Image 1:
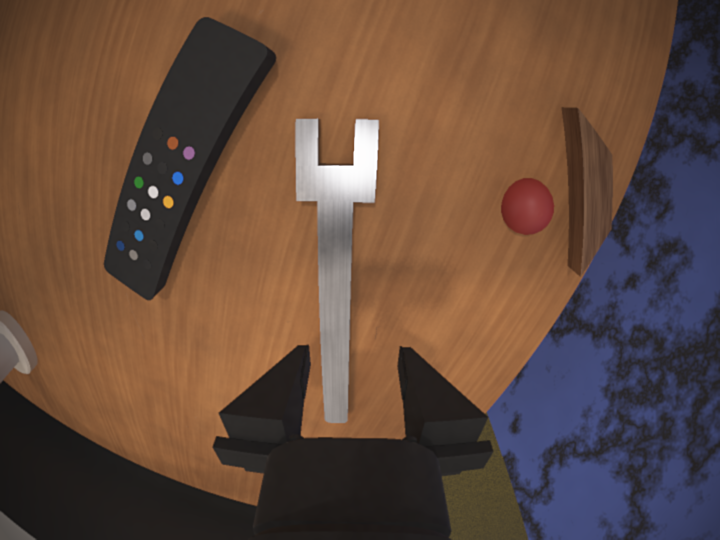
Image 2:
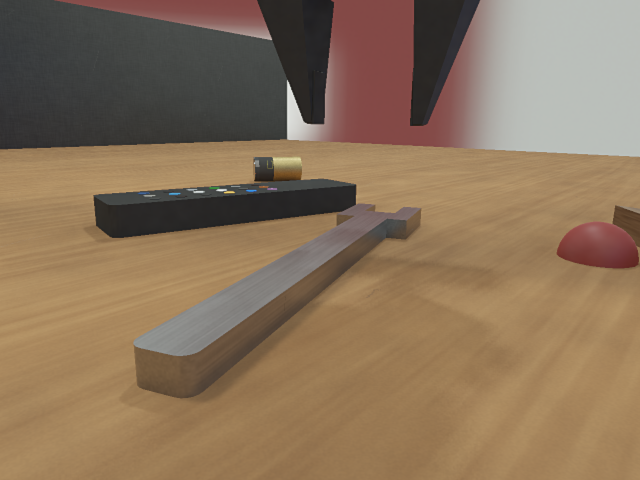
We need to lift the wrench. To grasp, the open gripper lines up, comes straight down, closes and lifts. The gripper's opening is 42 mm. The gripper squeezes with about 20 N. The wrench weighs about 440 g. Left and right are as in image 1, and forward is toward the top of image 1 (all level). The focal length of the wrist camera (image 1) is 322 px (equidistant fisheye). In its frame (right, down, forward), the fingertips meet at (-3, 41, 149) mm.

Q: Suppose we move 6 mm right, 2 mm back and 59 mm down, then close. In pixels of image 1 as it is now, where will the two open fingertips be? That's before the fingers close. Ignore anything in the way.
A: (331, 294) and (398, 295)

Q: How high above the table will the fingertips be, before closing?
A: 5 mm

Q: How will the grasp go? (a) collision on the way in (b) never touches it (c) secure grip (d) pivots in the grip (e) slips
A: a

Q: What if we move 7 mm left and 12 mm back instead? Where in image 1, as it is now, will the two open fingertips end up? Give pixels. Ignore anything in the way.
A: (298, 371) and (382, 373)

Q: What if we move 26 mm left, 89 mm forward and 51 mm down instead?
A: (264, 151) and (344, 149)

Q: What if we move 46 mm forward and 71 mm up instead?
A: (254, 408) and (444, 411)

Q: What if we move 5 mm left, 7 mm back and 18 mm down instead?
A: (305, 342) and (384, 344)

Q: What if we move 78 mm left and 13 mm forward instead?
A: (162, 326) and (234, 332)

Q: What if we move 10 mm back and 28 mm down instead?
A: (317, 335) and (392, 336)

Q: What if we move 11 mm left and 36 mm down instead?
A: (299, 312) and (373, 314)
